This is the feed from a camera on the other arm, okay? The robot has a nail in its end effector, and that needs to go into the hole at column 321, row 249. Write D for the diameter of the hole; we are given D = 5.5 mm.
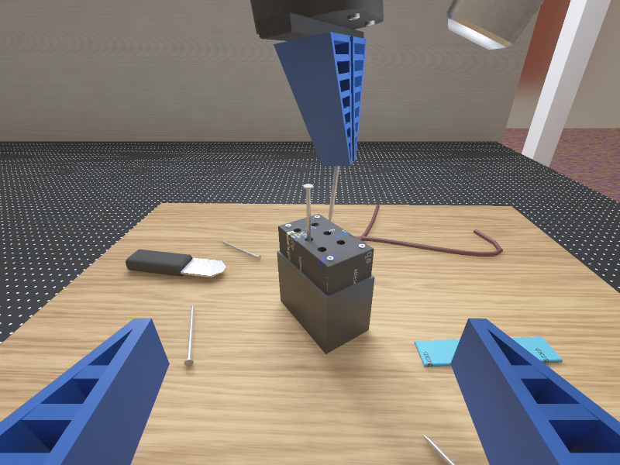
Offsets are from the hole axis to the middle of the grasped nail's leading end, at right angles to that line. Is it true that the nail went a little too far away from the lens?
Yes
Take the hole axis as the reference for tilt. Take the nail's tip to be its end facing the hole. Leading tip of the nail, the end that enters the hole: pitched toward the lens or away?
Toward the lens
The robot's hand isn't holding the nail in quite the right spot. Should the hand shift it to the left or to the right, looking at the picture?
It should shift it to the left.
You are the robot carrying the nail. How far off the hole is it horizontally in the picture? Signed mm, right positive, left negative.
+5 mm
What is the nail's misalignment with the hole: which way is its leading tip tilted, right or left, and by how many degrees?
Left, 6 degrees
